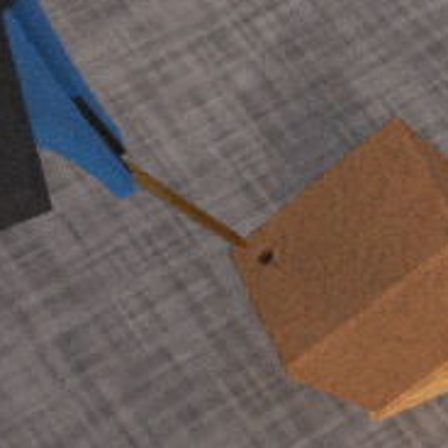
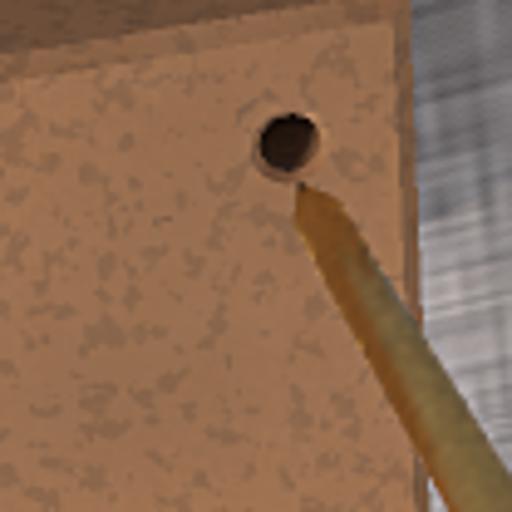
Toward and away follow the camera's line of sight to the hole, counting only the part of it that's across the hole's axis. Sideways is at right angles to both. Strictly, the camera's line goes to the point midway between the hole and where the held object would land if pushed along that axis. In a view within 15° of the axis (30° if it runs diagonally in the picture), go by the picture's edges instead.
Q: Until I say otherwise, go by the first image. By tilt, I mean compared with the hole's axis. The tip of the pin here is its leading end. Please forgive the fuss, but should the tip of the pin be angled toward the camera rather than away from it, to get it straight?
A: No
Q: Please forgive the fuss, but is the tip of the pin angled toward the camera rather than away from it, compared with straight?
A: Yes
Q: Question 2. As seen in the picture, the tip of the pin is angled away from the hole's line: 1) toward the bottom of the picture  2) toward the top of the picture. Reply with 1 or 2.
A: 1
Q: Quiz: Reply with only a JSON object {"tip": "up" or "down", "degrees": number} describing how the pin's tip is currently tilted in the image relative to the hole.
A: {"tip": "down", "degrees": 3}
